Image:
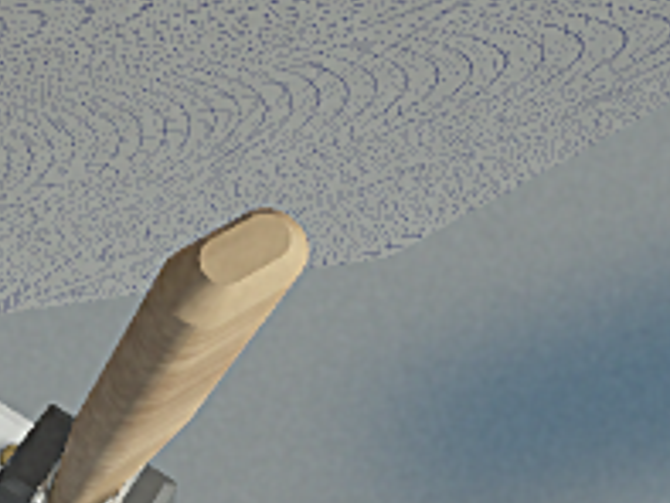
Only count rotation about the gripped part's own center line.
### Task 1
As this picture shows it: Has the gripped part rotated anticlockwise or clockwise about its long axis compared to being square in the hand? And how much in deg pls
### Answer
25° clockwise
